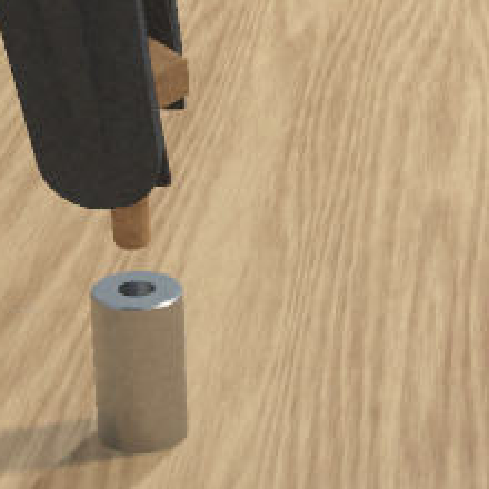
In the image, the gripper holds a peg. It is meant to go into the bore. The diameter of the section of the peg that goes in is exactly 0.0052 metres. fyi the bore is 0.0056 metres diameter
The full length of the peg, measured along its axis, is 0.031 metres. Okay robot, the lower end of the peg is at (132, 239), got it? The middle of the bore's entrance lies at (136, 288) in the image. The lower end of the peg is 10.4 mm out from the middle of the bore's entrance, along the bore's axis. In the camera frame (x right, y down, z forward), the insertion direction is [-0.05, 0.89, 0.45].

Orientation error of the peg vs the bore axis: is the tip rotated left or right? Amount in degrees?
right, 2°
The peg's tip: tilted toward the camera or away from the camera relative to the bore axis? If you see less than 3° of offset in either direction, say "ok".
away
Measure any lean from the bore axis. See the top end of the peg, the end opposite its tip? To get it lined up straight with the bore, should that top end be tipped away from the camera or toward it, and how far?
Away from the camera, 15 degrees.
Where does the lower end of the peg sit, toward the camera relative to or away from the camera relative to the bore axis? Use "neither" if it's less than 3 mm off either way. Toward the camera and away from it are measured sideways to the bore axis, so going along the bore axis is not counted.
toward
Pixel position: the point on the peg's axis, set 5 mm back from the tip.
(130, 212)
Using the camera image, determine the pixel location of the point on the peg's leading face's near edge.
(133, 251)
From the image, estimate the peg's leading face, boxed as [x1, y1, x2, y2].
[113, 228, 151, 251]
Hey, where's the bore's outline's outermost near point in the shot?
(137, 296)
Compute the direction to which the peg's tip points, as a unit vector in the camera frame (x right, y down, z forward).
[-0.08, 0.74, 0.67]
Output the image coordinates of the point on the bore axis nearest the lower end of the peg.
(133, 223)
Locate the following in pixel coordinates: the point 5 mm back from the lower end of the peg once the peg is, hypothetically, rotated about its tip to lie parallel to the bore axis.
(131, 207)
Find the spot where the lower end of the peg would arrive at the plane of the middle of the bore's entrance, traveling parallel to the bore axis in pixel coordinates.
(135, 306)
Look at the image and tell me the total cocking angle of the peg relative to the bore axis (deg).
15°
